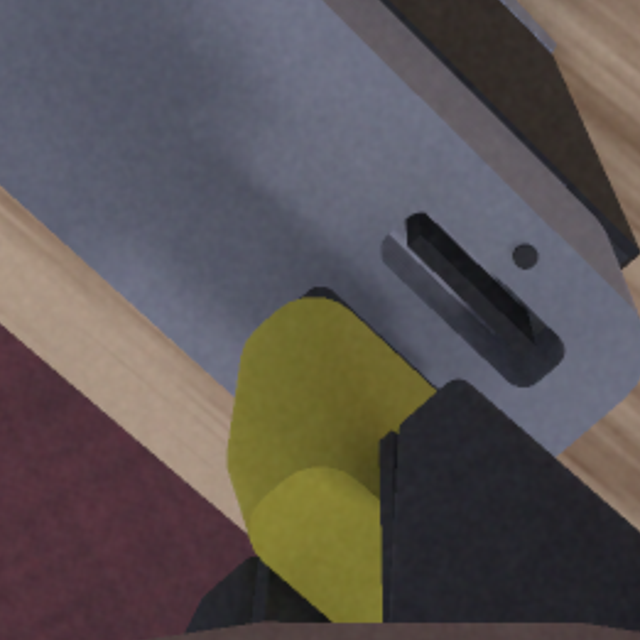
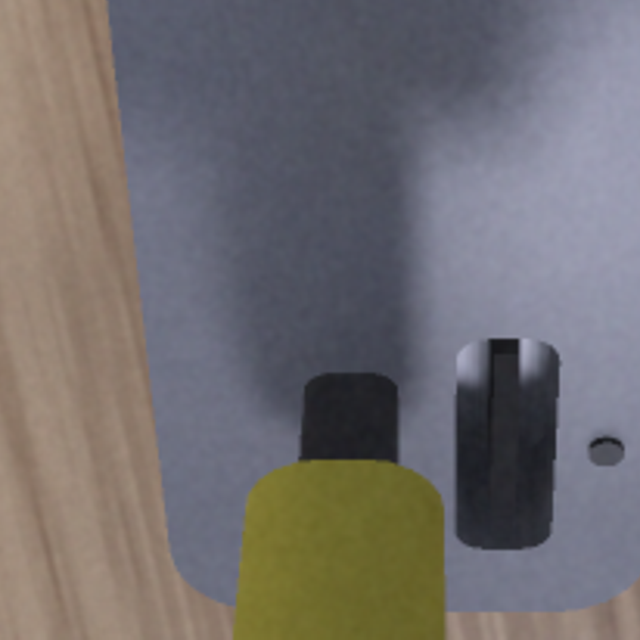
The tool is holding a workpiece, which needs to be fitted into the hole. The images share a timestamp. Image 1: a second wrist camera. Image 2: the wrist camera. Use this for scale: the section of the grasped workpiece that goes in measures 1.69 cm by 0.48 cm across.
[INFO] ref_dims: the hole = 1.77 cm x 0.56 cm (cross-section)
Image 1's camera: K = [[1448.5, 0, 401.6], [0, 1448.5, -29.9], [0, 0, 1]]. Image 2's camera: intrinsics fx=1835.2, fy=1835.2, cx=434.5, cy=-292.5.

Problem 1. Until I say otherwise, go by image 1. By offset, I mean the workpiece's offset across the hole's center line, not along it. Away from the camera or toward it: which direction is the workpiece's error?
Away from the camera.

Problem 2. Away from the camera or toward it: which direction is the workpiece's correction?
Toward the camera.

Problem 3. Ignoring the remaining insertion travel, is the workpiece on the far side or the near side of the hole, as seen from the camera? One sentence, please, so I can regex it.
It is on the far side.

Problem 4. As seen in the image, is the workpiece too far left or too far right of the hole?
Too far left
